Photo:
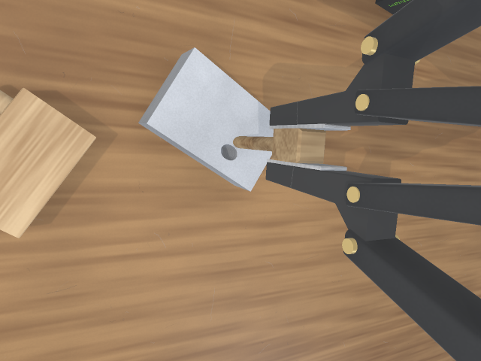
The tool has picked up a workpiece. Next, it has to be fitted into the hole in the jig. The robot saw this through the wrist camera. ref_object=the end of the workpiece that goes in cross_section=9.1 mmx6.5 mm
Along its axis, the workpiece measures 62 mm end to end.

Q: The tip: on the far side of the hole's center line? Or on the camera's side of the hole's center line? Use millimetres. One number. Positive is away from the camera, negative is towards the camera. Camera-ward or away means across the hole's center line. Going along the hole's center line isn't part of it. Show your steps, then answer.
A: Tip at (240, 142), hole at (229, 152)
Gap along the axis ≈ 0.9 mm
Pushed straight in, it lands at (239, 142)
Its miss has a component of 8.8 px away from the camera
Scale that way ≈ 1.67 px/mm
Offset = 8.8 / 1.67 = 5.3 mm
Final answer: 5.3
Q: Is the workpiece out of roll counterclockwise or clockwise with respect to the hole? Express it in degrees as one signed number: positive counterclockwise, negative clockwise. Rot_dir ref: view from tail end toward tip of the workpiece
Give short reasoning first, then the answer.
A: Across its tip, its midline runs from (240, 148) to (241, 136)
Matched to the hole, that would run from (237, 147) to (243, 137)
So it's rolled about 30° counterclockwise
Final answer: 30
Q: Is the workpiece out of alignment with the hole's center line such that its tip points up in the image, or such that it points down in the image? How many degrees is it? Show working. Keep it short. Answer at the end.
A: Tip at (240, 142)
50 mm back along its center line: (293, 145)
If it were straight, that would be at (297, 149)
The difference has a component of 3.6 px up in the image
At about 2.48 px/mm, that's 3.6 / 2.48 = 1.5 mm
Its tail end leans asin(1.5 / 50) = 2° that way, so its tip points down in the image
Final answer: down, 2 degrees
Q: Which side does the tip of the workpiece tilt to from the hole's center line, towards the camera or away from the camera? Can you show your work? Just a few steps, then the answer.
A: If it were straight, the workpiece would be seen about 28° from end-on
It's seen about 26° from end-on
Its tail end leans 28 - 26 = 2° towards the camera, so its tip points away from the camera
Final answer: away
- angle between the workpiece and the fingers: 0 degrees
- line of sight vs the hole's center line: 26 degrees
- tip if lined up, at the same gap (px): (230, 152)
